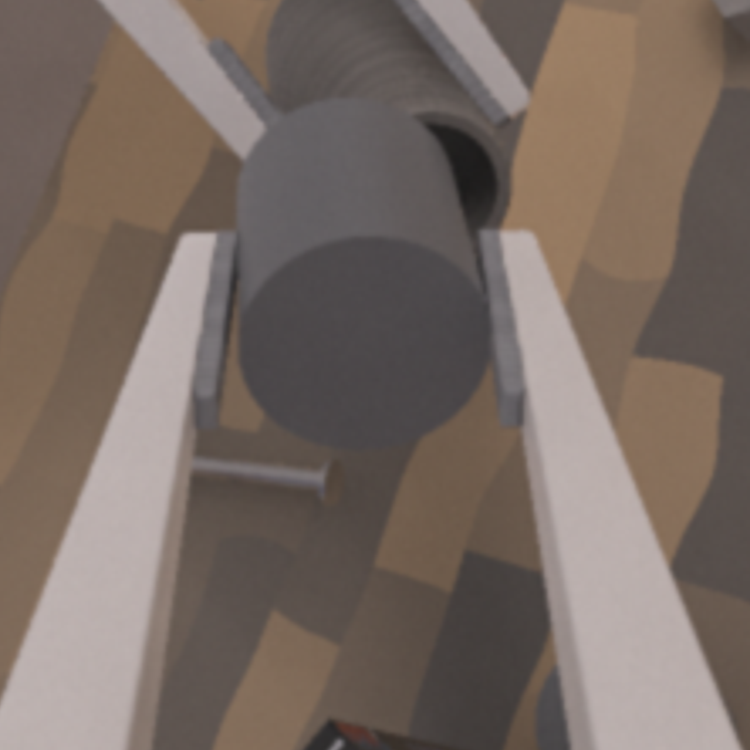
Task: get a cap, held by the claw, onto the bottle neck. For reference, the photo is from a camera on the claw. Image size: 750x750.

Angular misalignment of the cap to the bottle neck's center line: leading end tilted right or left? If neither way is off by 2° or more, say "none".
right
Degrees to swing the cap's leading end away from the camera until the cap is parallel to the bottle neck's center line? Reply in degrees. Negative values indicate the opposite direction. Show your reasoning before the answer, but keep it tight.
If it were straight, the cap would be seen about 20° from end-on
It's seen about 28° from end-on
Its back end leans 28 - 20 = 8° farther from the camera, so its leading end points closer to the camera
Final answer: 8
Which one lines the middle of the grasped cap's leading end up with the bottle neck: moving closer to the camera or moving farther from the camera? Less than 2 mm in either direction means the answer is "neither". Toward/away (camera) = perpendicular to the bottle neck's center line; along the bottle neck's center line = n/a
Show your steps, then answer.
Leading end at (345, 195), bottle neck at (428, 191)
Gap along the axis ≈ 1.9 mm
Pushed straight on, it lands at (344, 189)
Its miss has a component of 28.4 px closer to the camera
Scale that way ≈ 8.05 px/mm
Offset = 28.4 / 8.05 = 3.5 mm
Final answer: farther
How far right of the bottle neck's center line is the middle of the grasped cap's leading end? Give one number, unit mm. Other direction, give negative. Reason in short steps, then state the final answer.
Leading end at (345, 195), bottle neck at (428, 191)
Gap along the axis ≈ 1.9 mm
Pushed straight on, it lands at (344, 189)
Its miss has a component of 79.0 px left
Scale that way ≈ 8.6 px/mm
Offset = 79.0 / 8.6 = 9.2 mm
Final answer: -9.2
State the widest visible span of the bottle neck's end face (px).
165 px
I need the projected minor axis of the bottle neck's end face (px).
153 px
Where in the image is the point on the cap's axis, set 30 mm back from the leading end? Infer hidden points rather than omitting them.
(364, 337)
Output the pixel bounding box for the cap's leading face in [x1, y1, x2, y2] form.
[237, 96, 453, 287]
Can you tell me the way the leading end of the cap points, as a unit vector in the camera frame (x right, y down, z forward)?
[-0.08, -0.48, 0.87]
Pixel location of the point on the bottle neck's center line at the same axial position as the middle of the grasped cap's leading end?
(430, 196)
